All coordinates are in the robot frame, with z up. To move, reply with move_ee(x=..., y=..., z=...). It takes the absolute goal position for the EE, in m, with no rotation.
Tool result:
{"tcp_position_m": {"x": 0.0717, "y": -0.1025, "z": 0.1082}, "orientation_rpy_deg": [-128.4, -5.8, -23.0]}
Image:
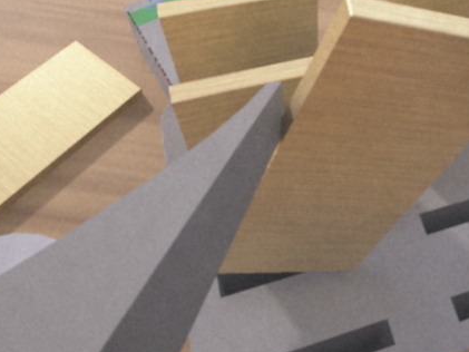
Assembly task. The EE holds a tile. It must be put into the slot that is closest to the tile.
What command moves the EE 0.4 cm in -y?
move_ee(x=0.0717, y=-0.1065, z=0.1082)
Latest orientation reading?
[-128.4, -5.8, -23.0]
